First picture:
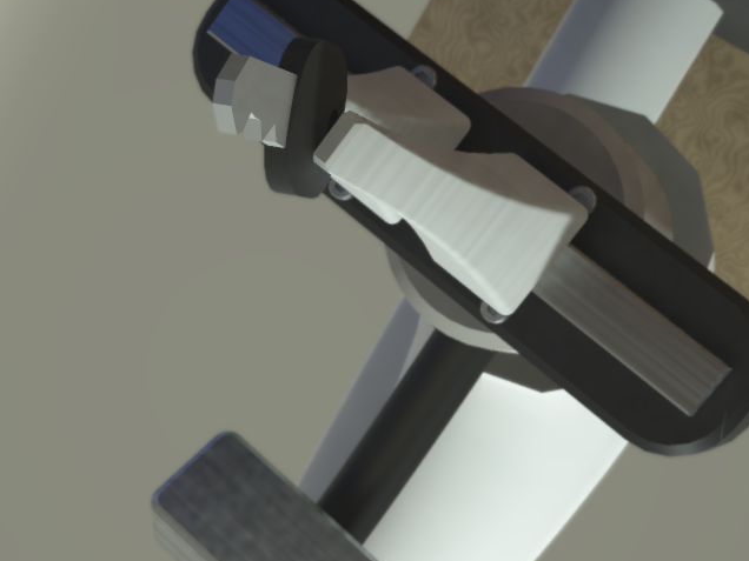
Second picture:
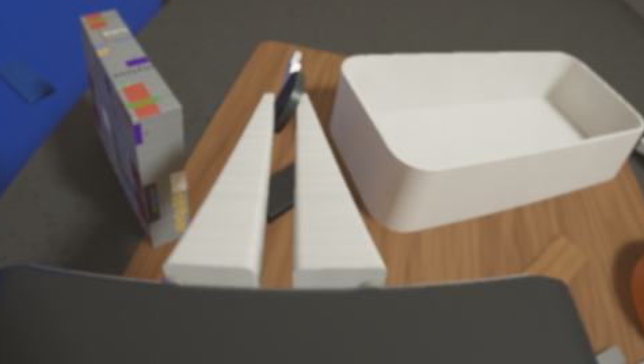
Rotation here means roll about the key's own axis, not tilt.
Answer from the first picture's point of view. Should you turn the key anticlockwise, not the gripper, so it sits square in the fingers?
no

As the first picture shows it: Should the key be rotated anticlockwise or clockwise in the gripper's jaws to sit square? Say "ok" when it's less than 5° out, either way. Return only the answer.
clockwise

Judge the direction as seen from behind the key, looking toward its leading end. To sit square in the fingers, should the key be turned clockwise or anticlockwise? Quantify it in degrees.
anticlockwise, 27.7°

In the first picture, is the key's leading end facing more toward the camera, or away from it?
toward

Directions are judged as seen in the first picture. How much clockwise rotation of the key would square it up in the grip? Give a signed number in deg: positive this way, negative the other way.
27.7
